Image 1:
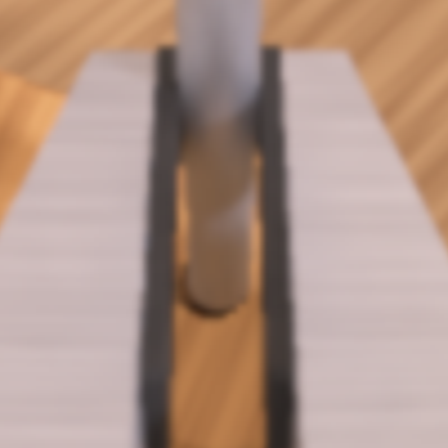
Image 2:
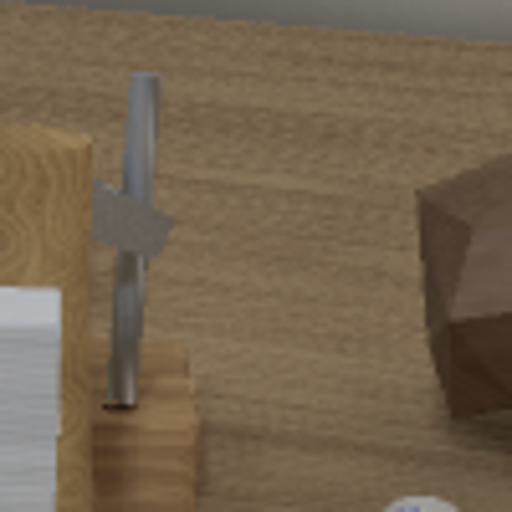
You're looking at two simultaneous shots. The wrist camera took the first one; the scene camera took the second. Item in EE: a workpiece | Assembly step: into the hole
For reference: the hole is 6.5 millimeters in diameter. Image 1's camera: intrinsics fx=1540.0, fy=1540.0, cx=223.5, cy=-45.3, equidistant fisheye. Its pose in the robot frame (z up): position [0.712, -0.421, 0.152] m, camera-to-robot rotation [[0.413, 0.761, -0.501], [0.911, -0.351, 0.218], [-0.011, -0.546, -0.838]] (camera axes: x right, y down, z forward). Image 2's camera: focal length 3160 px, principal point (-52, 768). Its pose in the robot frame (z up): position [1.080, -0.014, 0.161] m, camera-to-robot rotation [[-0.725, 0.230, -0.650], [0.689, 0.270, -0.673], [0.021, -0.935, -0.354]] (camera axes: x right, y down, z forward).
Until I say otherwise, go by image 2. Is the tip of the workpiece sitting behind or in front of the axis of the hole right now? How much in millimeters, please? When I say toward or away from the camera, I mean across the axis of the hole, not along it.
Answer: in front, 1 mm
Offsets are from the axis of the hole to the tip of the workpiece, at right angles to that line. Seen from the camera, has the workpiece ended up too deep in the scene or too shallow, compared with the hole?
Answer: Too shallow
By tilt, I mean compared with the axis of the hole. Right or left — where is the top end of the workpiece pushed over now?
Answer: It is pushed over to the right.
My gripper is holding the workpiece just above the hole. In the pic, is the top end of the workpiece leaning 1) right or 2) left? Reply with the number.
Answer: 1
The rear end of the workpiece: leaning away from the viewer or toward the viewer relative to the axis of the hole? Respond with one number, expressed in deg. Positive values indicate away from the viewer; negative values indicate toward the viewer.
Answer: 0
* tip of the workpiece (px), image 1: (219, 281)
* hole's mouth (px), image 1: (212, 285)
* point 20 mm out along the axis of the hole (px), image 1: (208, 198)
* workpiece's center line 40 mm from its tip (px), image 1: (218, 57)
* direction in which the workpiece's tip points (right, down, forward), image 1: [0.00, 0.57, 0.82]
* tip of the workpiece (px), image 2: (121, 400)
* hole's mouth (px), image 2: (120, 407)
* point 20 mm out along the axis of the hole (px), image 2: (125, 300)
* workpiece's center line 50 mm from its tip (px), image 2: (142, 126)
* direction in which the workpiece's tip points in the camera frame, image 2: [-0.06, 0.93, 0.35]
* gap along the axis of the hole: 2 mm
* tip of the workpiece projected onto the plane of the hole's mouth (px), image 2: (121, 408)
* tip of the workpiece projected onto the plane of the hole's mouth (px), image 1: (220, 287)
